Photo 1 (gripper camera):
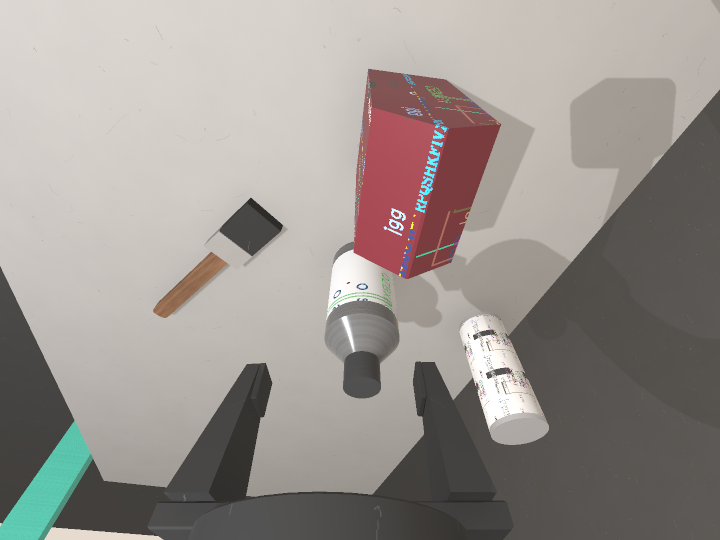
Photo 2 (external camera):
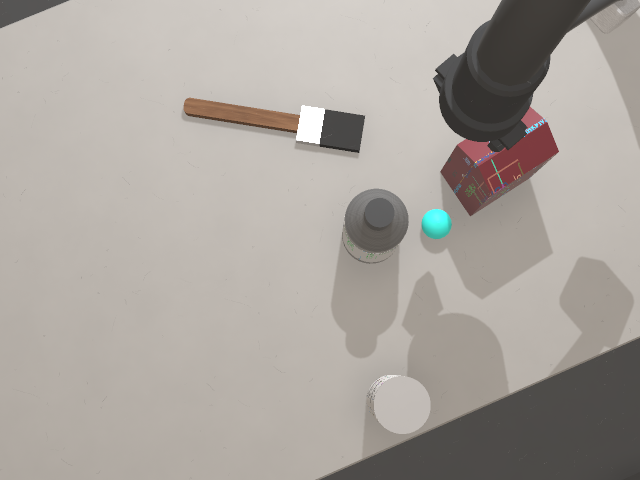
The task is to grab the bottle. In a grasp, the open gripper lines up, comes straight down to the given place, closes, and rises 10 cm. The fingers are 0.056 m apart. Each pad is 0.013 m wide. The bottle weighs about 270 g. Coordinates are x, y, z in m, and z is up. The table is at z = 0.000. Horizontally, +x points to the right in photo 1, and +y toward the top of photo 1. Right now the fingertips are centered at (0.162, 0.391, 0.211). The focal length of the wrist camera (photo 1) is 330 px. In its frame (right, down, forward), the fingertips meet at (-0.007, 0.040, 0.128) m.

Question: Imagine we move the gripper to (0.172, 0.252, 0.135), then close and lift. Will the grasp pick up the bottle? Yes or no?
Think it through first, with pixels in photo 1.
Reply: Open fingertips: (329, 393) and (396, 393)
Their height above the table: 0.135 m
Way in: clear.
Between the pads: nothing. They close 0.011 m to the side of it.
Answer: No
